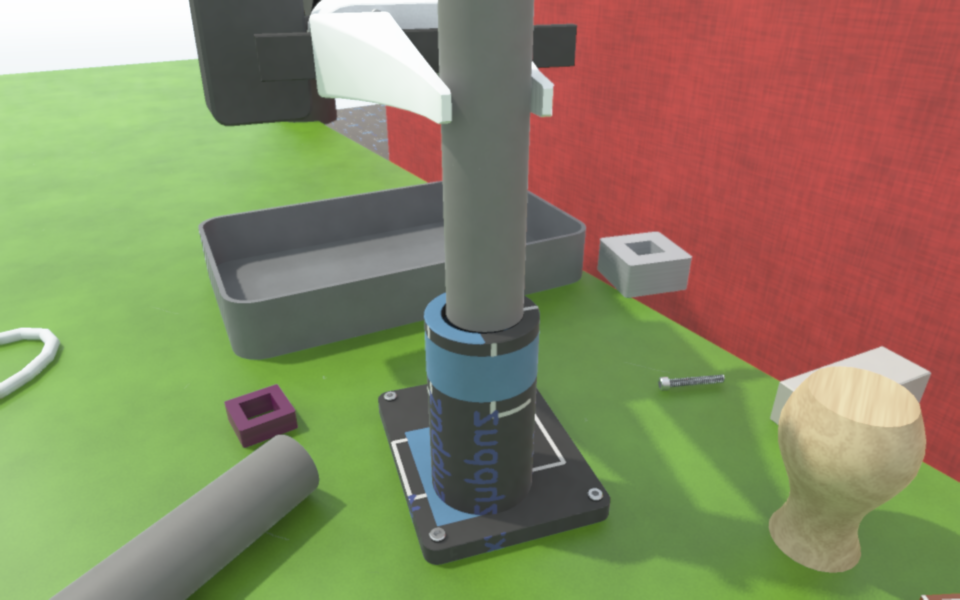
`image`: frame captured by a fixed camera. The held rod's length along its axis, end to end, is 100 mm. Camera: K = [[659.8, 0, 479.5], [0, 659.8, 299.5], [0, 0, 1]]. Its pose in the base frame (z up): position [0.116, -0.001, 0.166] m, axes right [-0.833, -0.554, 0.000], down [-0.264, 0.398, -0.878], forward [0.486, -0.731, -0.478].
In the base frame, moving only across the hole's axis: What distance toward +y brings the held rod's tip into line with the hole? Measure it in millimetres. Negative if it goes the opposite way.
0.4
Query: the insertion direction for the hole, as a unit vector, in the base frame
[0.00, 0.00, -1.00]
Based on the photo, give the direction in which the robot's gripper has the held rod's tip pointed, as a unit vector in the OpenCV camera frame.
[0.00, 0.88, 0.48]
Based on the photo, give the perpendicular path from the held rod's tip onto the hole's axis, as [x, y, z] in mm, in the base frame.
[0.8, 0.4, 0.0]
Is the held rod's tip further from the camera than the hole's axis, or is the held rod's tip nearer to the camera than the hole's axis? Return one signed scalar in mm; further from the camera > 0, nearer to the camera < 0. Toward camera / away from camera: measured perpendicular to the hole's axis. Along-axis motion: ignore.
-0.1
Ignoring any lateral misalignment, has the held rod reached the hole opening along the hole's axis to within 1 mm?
Yes
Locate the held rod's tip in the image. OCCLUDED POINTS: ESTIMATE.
(484, 311)
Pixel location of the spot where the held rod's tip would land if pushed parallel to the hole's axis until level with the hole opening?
(484, 312)
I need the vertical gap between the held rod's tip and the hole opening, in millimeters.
0.2 mm
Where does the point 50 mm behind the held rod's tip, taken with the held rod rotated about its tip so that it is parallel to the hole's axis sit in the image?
(485, 160)
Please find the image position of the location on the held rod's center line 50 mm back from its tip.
(485, 160)
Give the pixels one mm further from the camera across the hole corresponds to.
1.5
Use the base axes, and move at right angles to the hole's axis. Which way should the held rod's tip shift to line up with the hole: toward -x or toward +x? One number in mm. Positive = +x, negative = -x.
0.8
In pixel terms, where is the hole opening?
(482, 312)
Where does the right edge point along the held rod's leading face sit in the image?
(523, 311)
